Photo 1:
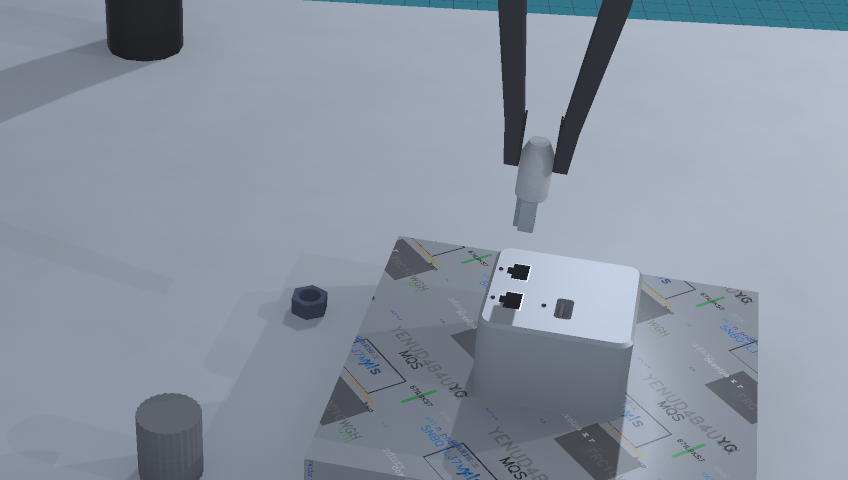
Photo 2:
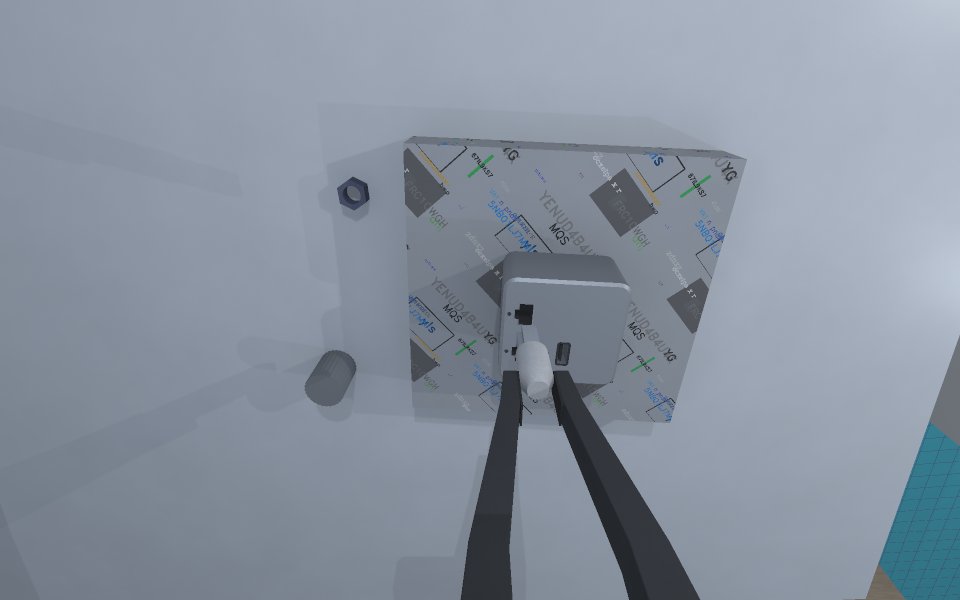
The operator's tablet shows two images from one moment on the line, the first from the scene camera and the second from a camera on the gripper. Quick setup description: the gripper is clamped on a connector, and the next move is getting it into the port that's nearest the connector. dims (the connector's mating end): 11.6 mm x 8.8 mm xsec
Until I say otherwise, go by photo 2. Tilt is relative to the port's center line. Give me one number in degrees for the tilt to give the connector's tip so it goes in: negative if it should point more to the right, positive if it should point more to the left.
-3°

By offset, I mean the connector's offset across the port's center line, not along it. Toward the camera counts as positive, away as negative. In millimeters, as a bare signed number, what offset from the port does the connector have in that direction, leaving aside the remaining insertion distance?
1
